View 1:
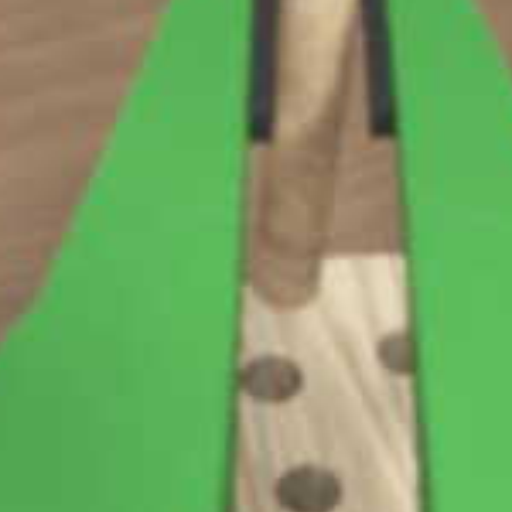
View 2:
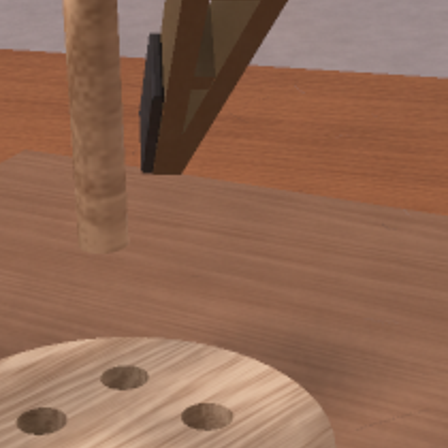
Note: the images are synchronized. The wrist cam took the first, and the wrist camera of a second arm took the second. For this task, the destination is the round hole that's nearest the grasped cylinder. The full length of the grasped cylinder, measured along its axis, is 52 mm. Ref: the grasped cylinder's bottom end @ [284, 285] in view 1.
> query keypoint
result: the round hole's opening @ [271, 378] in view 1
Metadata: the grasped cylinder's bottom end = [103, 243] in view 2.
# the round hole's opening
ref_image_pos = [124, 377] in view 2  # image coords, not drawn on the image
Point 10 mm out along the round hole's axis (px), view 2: [121, 322]
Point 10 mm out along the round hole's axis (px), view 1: [277, 336]
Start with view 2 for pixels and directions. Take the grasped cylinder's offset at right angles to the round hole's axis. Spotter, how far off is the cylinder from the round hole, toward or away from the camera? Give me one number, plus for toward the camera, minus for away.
+1.0 mm
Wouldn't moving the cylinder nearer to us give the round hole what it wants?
No
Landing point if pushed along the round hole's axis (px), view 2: [111, 381]
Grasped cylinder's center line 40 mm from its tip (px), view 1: [314, 39]
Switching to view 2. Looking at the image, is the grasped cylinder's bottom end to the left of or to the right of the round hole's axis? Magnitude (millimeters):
Left, 2.1 mm
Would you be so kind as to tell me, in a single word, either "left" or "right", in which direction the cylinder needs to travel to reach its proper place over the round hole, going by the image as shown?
right
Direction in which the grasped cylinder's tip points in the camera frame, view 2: [0.07, 0.91, 0.41]
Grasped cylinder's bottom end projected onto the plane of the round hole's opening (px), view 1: [270, 393]
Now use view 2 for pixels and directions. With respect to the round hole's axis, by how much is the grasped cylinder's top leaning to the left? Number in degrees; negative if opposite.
0
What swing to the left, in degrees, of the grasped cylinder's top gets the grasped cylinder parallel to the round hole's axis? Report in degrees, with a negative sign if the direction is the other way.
0
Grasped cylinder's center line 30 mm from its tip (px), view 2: [92, 51]
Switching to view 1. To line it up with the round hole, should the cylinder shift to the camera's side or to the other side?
the other side
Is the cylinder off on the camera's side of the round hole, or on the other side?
the camera's side
